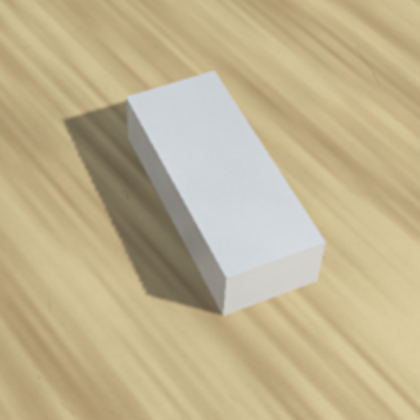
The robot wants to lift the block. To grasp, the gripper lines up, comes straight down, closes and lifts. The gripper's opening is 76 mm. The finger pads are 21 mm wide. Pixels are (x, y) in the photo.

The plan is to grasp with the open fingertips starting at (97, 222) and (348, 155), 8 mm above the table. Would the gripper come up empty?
No
